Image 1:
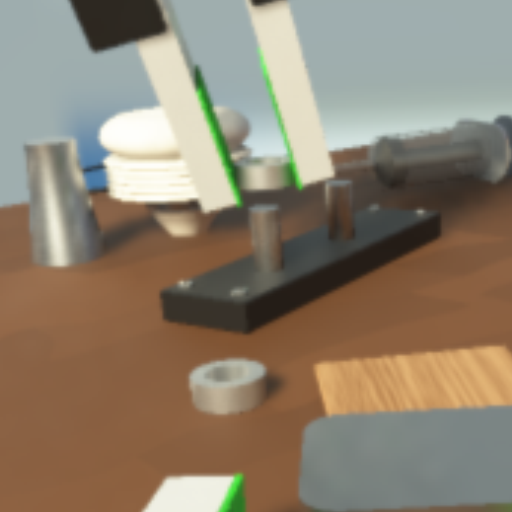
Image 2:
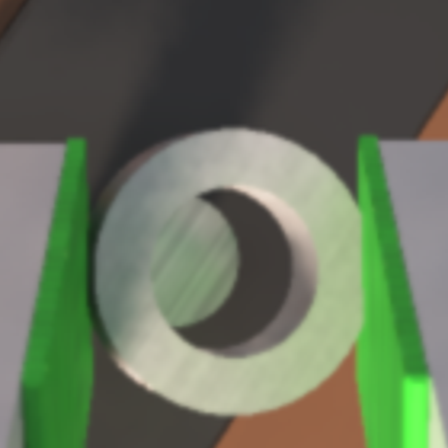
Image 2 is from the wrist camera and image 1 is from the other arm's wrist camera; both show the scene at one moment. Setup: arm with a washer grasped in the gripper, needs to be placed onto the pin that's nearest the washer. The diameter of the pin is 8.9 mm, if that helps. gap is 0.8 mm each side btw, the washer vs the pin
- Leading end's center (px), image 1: (266, 184)
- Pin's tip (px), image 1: (263, 208)
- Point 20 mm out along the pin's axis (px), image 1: (257, 138)
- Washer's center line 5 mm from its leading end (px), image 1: (264, 167)
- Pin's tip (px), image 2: (173, 259)
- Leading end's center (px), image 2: (213, 267)
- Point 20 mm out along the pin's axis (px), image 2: (236, 264)
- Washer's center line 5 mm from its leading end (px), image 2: (229, 270)
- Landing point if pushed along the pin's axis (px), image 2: (192, 265)
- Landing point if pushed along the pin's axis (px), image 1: (268, 208)
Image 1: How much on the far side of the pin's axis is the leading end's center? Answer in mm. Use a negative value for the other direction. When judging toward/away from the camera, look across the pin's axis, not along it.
0
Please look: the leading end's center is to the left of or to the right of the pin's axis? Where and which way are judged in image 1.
Right
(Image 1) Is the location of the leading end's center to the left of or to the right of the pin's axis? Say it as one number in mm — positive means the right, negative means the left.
1
